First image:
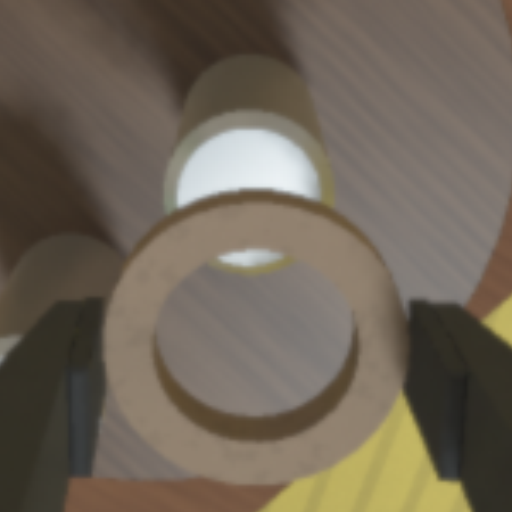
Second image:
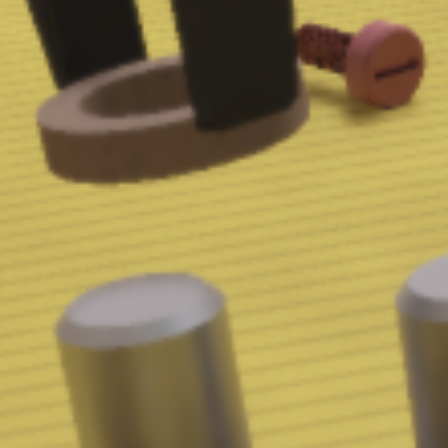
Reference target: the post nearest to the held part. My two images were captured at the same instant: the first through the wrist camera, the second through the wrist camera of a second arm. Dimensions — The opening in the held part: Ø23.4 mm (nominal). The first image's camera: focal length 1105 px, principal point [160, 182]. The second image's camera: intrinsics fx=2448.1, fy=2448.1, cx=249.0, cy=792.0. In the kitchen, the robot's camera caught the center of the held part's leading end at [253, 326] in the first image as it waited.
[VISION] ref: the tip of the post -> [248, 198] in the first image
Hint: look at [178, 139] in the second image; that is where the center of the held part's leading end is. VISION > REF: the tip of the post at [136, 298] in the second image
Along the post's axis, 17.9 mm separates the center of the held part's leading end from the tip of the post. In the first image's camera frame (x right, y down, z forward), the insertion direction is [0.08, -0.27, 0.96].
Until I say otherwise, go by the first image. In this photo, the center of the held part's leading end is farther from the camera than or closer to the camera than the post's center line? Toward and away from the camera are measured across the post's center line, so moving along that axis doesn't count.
farther

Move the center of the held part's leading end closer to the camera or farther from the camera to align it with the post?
closer

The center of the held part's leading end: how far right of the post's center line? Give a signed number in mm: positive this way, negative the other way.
0.6

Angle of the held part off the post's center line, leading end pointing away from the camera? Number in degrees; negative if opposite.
1

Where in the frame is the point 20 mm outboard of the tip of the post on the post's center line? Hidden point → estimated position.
[248, 248]

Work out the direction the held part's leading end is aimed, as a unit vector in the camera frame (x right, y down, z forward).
[0.06, -0.26, 0.96]

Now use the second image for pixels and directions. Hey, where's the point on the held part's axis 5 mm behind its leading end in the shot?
[170, 100]

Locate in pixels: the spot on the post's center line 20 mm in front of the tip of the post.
[106, 147]

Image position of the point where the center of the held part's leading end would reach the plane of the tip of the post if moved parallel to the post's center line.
[203, 272]

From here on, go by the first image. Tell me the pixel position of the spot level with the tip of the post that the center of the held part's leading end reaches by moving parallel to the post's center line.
[253, 273]

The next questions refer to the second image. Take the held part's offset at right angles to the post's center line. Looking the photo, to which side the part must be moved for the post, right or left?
Left

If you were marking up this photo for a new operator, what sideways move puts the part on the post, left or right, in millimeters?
Left, 9.2 mm

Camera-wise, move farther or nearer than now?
Nearer
